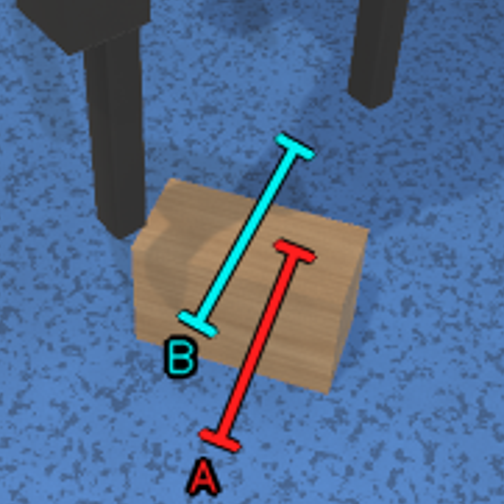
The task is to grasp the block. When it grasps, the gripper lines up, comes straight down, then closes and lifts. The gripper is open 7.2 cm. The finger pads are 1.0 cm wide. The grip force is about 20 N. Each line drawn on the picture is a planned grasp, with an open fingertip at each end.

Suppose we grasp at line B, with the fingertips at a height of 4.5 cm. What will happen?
The fingers miss it, and close on air.
